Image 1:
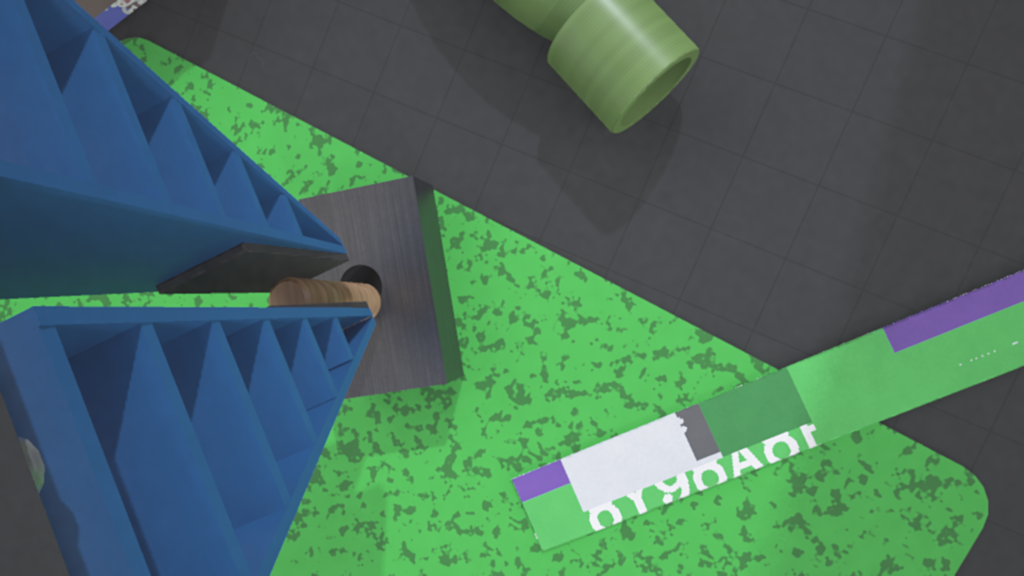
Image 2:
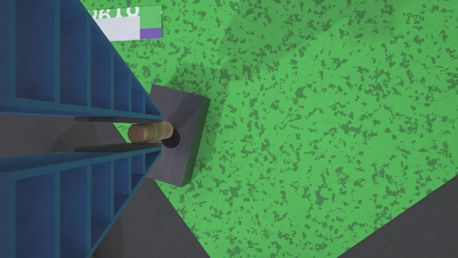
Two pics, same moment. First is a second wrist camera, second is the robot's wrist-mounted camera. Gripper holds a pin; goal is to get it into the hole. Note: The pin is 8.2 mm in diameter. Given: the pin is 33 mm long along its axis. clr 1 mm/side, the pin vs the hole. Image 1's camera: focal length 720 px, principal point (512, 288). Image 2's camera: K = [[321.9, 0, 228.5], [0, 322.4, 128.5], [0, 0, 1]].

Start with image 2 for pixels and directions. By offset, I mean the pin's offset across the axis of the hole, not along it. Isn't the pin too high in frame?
Yes
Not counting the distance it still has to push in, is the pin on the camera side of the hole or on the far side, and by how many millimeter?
On the far side, 0.8 mm.
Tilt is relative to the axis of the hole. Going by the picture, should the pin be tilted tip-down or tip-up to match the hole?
tip-down
